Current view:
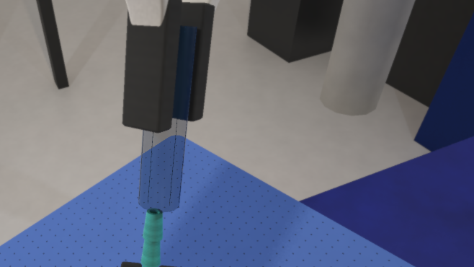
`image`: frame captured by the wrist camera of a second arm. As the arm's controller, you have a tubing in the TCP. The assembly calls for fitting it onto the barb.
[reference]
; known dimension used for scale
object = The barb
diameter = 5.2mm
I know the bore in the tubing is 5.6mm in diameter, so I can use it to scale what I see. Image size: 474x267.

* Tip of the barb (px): (154,211)
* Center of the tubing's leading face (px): (158,204)
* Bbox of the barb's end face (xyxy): [146, 208, 162, 215]
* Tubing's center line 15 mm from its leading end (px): (163,146)
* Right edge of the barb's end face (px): (162,212)
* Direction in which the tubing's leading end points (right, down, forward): [-0.06, 0.95, 0.31]
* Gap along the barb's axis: 1.8 mm
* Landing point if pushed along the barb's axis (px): (158,210)
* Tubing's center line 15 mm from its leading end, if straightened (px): (163,146)
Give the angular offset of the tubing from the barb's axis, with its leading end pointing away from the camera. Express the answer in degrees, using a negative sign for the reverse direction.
0.0
